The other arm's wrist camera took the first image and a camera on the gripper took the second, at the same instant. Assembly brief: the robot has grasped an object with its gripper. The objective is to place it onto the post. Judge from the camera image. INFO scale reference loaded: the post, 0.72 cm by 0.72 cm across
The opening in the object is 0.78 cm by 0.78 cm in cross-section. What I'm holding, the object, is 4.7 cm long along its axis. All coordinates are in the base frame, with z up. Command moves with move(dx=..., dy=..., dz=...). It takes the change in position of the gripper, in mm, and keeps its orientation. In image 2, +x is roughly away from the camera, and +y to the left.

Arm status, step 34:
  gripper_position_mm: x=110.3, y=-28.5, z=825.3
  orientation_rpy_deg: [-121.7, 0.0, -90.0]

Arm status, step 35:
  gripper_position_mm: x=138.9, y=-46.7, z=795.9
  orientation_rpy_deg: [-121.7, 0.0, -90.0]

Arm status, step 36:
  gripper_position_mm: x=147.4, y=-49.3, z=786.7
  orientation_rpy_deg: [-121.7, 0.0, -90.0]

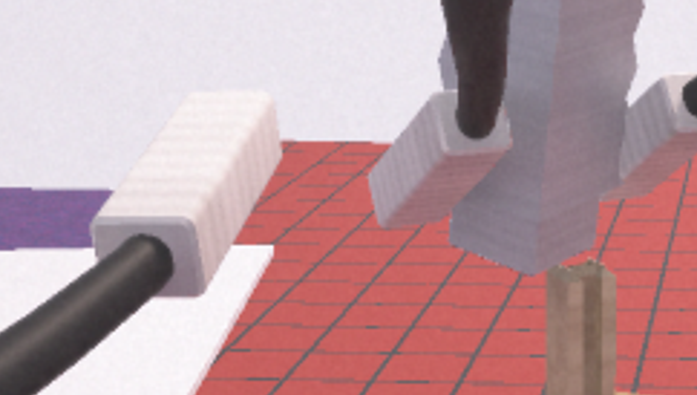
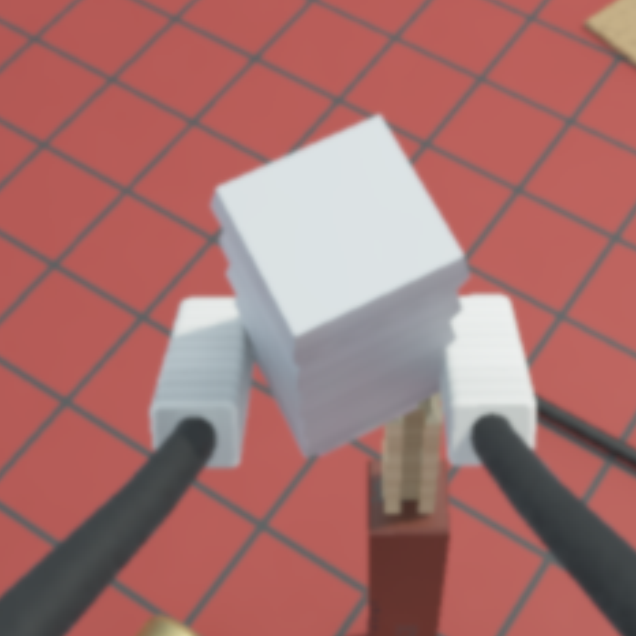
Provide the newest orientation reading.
[-121.7, 0.0, -90.0]

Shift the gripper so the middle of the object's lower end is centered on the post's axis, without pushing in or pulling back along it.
move(dx=0.6, dy=-9.1, dz=0.0)
